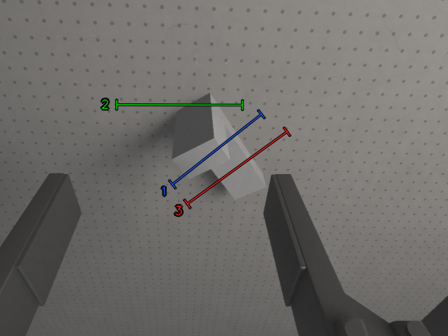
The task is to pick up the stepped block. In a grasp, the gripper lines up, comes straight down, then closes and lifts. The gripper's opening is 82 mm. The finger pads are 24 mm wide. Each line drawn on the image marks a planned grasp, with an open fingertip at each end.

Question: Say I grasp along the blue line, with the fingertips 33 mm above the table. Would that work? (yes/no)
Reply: yes
